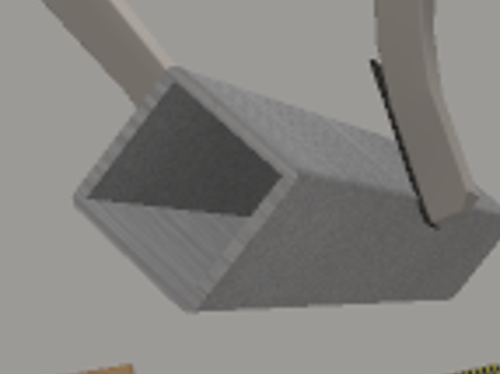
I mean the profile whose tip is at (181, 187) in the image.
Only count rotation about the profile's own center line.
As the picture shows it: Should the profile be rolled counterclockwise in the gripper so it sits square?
no

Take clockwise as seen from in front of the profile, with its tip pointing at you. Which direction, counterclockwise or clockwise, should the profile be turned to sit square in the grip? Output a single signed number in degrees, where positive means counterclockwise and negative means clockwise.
-29.5

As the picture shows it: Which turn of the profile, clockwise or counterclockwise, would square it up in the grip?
clockwise
